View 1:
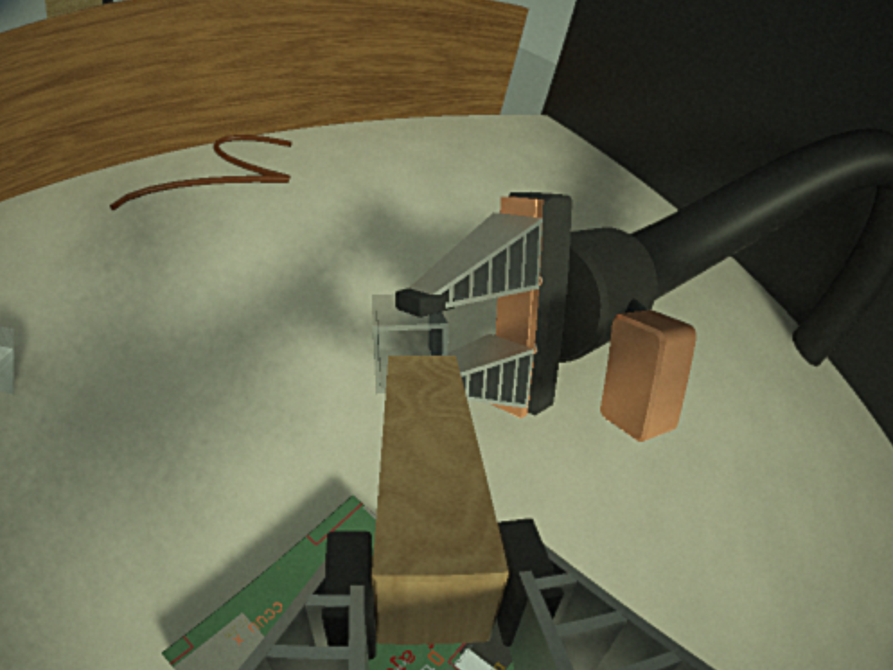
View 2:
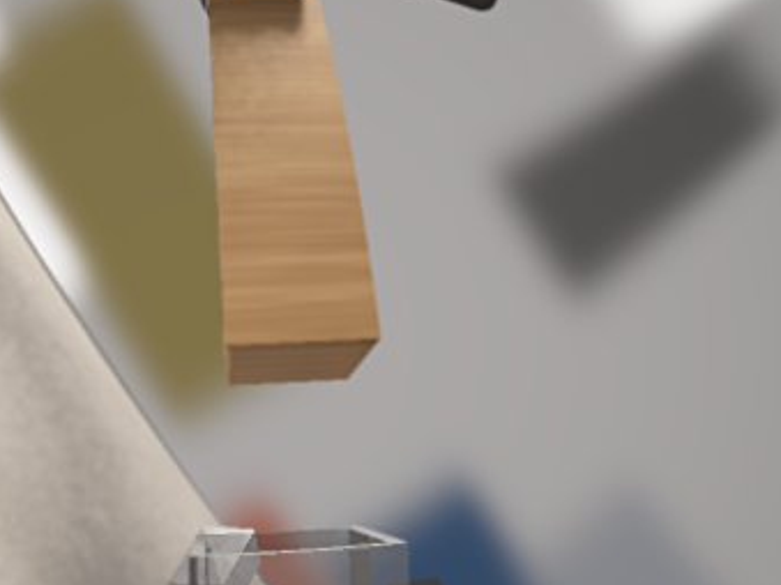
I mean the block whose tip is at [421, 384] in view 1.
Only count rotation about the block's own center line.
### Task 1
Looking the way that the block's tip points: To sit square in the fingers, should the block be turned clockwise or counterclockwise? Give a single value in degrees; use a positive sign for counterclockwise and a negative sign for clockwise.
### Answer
0
